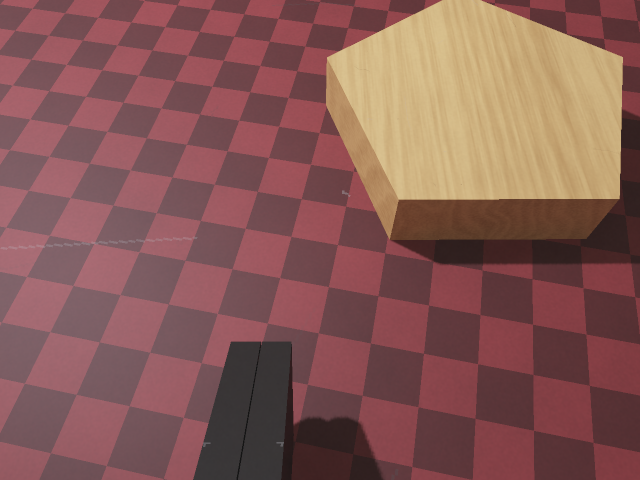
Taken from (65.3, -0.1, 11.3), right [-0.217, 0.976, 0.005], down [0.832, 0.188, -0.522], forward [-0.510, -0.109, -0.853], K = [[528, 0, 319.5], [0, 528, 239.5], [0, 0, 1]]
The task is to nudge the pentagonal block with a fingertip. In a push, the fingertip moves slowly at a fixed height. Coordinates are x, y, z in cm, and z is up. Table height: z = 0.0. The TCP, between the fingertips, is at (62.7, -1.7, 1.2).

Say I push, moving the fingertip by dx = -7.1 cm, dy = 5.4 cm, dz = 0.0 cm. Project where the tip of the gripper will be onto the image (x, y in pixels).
(548, 156)

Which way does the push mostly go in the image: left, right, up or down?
right

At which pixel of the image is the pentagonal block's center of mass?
(474, 115)

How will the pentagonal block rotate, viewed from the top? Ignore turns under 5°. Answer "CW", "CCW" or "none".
CCW
